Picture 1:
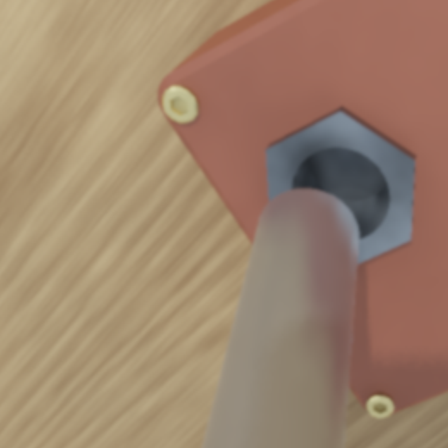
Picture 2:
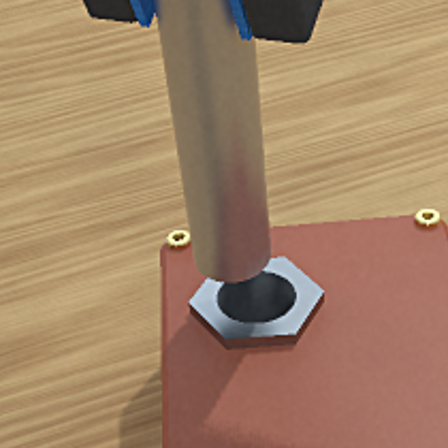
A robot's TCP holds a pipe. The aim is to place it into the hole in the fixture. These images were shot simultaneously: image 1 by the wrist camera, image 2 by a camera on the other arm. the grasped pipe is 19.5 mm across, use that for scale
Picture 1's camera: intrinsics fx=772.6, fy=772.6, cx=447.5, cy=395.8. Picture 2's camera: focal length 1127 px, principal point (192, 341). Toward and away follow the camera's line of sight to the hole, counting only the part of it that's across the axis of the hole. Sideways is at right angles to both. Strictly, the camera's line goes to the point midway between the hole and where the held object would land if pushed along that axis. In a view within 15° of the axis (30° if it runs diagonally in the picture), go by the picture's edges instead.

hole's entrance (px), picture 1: (340, 196)
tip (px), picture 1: (309, 233)
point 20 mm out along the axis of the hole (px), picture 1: (330, 236)
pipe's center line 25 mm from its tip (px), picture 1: (296, 311)
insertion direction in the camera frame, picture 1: [-0.01, -0.59, 0.81]
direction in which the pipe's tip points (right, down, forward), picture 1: [-0.05, -0.69, 0.73]
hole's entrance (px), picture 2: (256, 296)
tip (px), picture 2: (232, 253)
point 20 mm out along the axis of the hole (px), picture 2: (252, 234)
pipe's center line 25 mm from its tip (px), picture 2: (223, 179)
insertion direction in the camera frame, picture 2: [0.09, 0.73, 0.68]
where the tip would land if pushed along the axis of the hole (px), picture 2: (235, 297)
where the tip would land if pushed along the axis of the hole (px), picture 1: (318, 205)

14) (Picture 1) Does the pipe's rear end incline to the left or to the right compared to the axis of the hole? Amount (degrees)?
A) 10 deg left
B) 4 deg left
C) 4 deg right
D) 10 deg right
C

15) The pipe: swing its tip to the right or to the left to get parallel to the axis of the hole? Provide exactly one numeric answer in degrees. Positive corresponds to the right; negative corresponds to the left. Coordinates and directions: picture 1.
4

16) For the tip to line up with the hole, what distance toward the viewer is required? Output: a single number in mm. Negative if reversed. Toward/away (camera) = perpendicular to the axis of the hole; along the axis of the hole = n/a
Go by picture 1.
3.5

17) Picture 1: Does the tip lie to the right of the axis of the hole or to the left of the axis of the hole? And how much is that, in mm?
3.9 mm left

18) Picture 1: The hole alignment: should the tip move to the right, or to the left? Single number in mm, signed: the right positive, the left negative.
3.9

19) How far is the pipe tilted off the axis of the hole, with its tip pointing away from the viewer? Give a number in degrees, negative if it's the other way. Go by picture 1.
-6

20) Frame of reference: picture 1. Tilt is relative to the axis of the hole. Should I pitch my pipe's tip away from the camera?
Yes.
